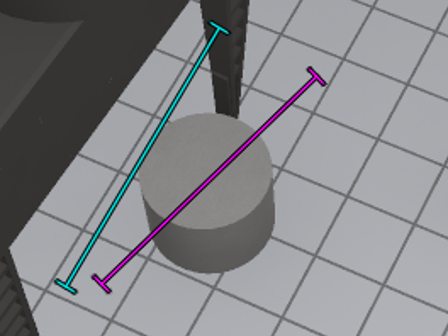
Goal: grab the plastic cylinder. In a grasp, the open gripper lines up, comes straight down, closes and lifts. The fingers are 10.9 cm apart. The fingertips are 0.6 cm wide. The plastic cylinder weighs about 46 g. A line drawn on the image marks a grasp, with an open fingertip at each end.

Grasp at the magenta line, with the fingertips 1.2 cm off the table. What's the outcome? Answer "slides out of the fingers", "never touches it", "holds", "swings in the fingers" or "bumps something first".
holds
